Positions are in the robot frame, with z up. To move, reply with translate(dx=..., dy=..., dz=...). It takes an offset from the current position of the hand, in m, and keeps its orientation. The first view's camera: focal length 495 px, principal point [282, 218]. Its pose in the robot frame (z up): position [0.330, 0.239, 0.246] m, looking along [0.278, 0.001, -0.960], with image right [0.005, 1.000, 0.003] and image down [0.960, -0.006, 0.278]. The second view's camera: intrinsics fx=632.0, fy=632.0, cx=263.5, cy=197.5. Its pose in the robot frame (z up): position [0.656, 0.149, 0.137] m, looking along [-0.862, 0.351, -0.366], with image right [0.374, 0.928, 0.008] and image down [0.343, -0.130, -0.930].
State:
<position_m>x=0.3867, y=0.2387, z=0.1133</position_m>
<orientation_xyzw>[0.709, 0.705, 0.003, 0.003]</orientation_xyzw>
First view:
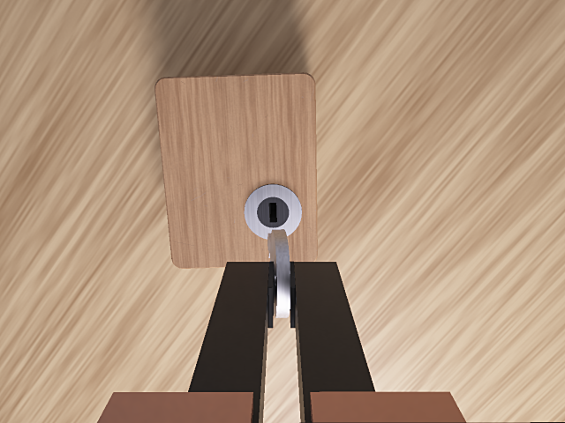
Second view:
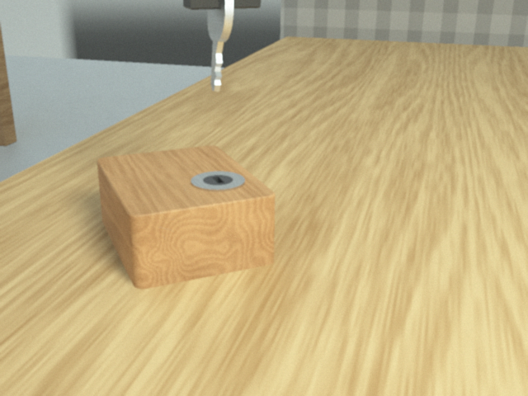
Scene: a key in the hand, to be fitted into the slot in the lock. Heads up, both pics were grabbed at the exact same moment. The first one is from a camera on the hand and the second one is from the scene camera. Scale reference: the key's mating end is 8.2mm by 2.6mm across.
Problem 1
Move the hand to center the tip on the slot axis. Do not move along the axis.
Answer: translate(dx=0.0008, dy=0.0000, dz=0.0000)
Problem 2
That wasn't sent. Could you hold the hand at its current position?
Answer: translate(dx=0.0000, dy=0.0000, dz=0.0000)
